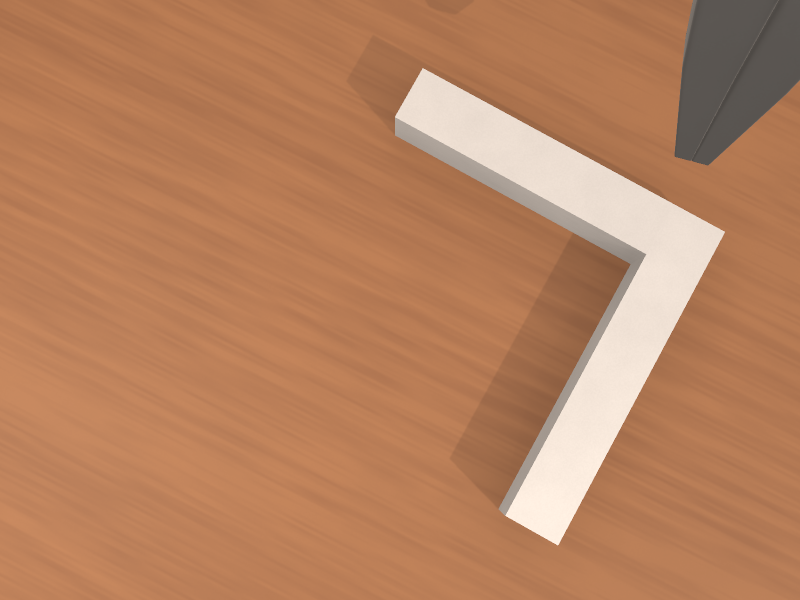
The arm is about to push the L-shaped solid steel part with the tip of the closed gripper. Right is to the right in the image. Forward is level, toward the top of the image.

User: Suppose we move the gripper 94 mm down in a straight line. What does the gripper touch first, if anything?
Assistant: The L-shaped solid steel part
